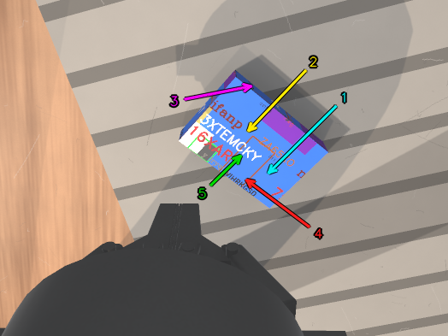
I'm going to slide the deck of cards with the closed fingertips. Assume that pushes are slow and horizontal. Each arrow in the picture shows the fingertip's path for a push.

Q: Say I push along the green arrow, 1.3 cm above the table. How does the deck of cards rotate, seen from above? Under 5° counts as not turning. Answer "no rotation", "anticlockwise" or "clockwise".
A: no rotation
